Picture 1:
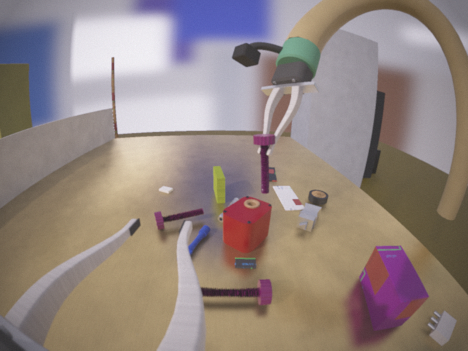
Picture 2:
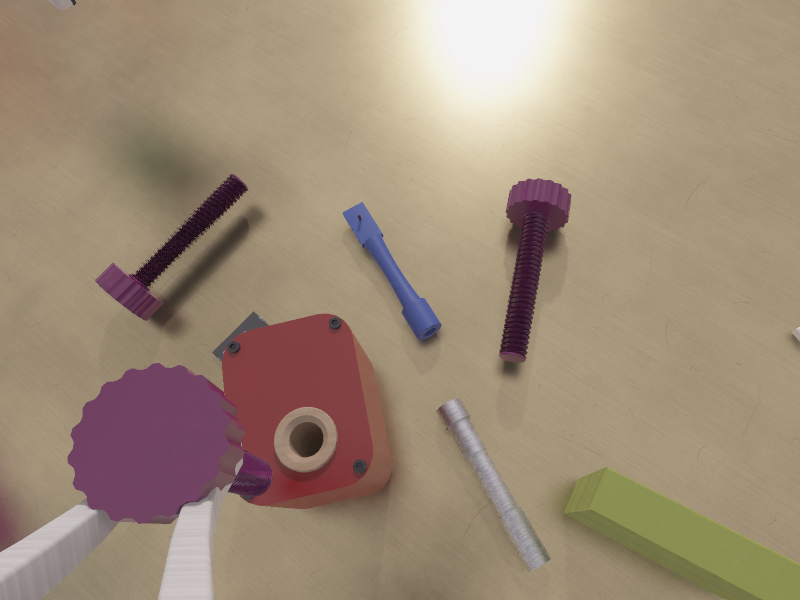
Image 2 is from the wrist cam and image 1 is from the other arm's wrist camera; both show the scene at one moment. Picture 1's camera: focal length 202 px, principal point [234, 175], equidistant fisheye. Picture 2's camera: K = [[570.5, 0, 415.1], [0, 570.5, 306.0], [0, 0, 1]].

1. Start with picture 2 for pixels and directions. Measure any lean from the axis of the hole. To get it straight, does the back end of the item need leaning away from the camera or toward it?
Away from the camera
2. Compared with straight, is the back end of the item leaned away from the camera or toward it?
Toward the camera
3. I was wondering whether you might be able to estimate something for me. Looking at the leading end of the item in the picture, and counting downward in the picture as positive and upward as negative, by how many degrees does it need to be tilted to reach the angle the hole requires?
-3°
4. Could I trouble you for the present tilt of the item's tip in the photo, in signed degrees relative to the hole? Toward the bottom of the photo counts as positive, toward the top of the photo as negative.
+3°
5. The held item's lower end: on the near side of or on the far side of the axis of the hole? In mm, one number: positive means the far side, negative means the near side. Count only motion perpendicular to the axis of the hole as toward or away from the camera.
6
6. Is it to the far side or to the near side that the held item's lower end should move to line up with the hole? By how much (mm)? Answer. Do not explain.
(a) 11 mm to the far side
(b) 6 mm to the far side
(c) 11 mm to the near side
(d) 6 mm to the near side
d
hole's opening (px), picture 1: [252, 202]
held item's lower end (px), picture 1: [265, 192]
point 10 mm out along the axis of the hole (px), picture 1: [252, 196]
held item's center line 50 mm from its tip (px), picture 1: [264, 157]
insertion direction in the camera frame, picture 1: [-0.02, 0.92, 0.38]
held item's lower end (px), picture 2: [254, 477]
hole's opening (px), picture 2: [304, 438]
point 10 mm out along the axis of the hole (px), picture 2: [296, 434]
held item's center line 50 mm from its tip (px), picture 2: [203, 458]
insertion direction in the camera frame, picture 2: [0.09, 0.35, 0.93]
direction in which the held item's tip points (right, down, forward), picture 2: [-0.03, 0.37, 0.93]
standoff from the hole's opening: 17 mm
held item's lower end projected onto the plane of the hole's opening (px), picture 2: [271, 481]
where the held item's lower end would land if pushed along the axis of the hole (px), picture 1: [264, 202]
